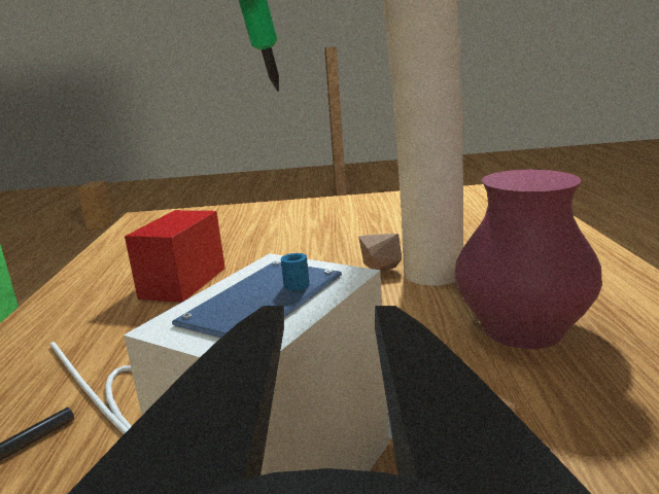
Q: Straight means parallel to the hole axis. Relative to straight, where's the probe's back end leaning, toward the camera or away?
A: It's leaning toward the camera.
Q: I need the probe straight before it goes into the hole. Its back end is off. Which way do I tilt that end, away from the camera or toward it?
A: Away from the camera.
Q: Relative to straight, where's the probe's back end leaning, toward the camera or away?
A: It's leaning toward the camera.
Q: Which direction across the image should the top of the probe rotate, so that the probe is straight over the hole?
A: Right
